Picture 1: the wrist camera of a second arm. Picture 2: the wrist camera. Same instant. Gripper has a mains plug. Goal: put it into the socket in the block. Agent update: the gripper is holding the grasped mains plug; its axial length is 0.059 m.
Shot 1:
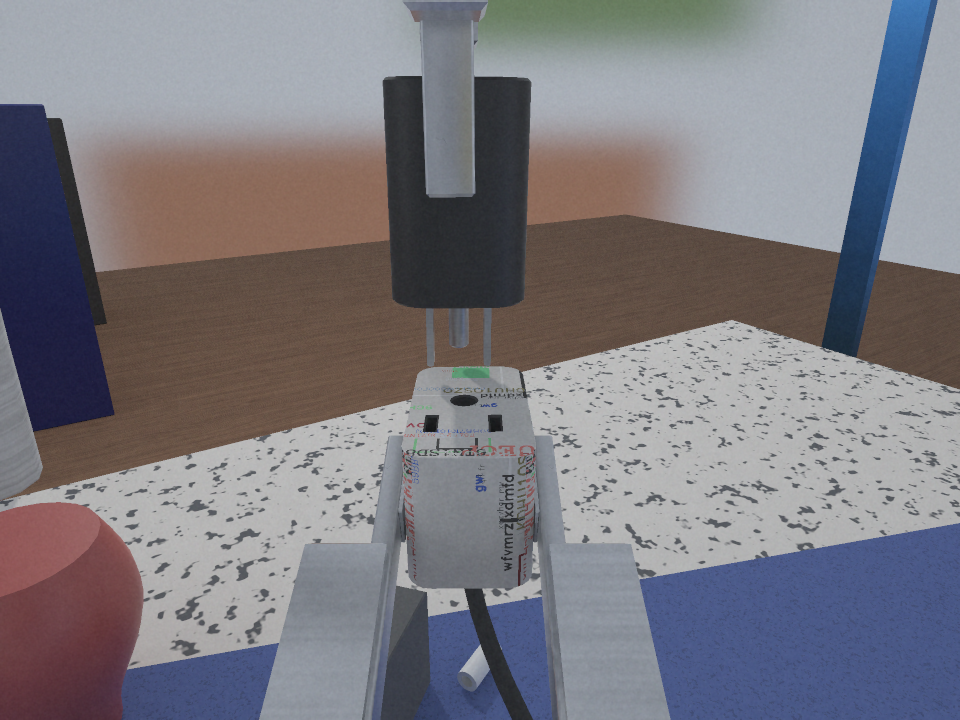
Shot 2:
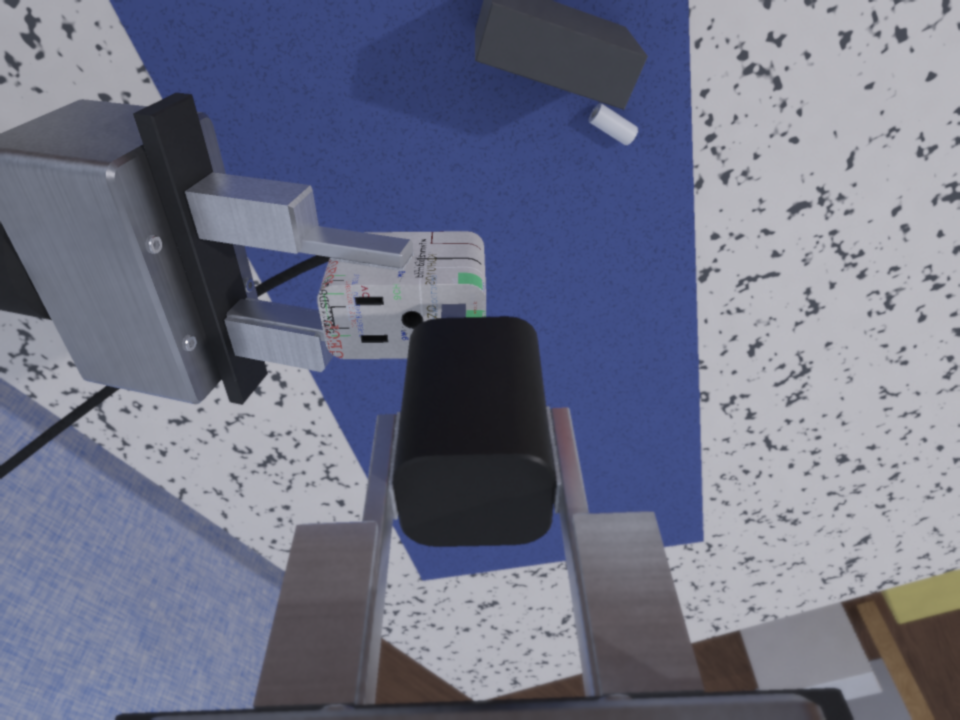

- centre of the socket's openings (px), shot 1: [463, 412]
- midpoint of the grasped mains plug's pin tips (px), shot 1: [458, 353]
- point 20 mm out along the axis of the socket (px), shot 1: [462, 318]
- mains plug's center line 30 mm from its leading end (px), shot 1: [458, 225]
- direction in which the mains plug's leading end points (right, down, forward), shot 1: [-0.01, 0.93, 0.36]
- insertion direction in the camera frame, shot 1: [0.00, 0.94, 0.35]
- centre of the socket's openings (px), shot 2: [390, 320]
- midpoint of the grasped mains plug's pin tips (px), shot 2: [474, 324]
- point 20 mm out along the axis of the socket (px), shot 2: [383, 367]
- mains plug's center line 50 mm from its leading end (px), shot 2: [474, 469]
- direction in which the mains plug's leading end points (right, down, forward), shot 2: [-0.01, -0.64, 0.76]
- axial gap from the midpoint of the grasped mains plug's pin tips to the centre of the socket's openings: 4.4 mm
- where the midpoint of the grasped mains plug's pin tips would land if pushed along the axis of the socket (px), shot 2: [474, 314]
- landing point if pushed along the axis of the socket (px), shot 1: [459, 371]

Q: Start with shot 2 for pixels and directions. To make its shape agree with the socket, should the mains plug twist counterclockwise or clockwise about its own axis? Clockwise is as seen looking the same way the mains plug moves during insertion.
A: clockwise

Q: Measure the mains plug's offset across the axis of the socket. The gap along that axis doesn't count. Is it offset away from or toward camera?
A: Toward

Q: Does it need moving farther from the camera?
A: Yes.
